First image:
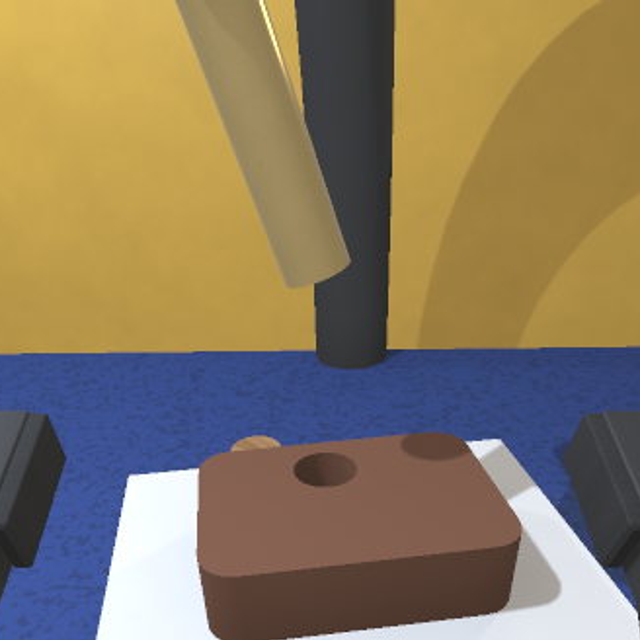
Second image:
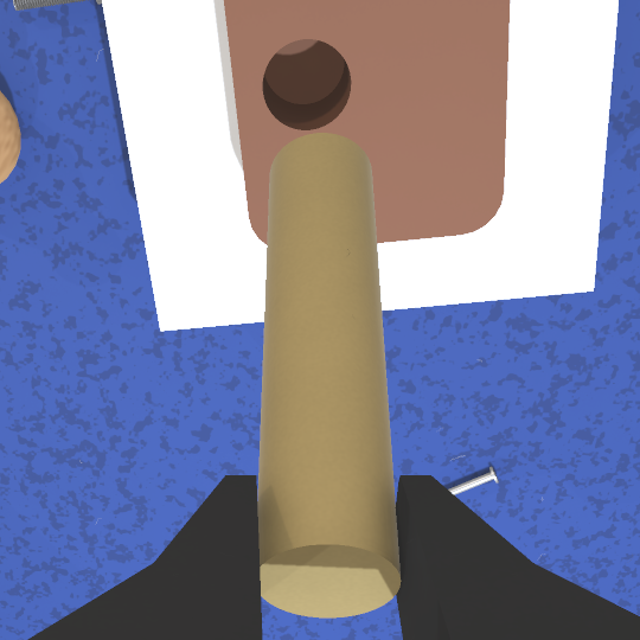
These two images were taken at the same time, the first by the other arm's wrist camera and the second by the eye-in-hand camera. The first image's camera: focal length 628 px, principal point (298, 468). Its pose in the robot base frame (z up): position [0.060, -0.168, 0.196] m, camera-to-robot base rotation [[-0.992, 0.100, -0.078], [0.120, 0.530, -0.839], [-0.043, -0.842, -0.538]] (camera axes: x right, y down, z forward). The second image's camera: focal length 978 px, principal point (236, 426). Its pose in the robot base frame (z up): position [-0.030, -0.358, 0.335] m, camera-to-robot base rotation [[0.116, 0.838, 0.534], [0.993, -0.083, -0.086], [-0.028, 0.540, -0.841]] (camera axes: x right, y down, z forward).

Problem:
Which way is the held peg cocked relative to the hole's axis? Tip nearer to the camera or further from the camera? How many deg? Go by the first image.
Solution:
1 deg nearer
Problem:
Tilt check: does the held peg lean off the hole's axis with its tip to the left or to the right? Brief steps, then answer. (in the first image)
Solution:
Tip at (317, 272)
50 mm back along its center line: (251, 88)
If it were straight, that would be at (312, 73)
The difference has a component of 61.6 px to the left
At about 3.91 px/mm, that's 61.6 / 3.91 = 15.8 mm
Its tail end leans asin(15.8 / 50) = 18° that way, so its tip points to the right
=> Right
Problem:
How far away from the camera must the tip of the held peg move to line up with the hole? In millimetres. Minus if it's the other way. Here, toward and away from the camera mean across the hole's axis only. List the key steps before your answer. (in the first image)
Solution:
The first image: tip at (317, 272), hole at (325, 469)
The second image: tip at (320, 176), hole at (306, 85)
Let g be the gap along the axis, d the offset away from the first image's camera, and s the offset to the right in the first image
s ≈ -0.9 mm
In the first image it looks 58.2 mm out along the axis: 0.84 g + 0.54 d = 58.2
In the second image it looks 0.4 mm across the axis (right is positive): -0.98 d + 0.2 s = 0.4
Solving: g = 69.7 mm, d = -0.6 mm
=> 0.6
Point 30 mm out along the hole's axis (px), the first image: (323, 392)
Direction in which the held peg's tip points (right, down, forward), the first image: [0.35, 0.80, 0.49]
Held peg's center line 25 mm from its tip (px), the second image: (322, 261)
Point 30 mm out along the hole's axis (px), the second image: (310, 117)
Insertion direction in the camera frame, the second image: [0.03, -0.54, 0.84]
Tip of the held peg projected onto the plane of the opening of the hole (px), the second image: (308, 89)
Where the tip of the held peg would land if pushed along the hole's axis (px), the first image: (322, 470)
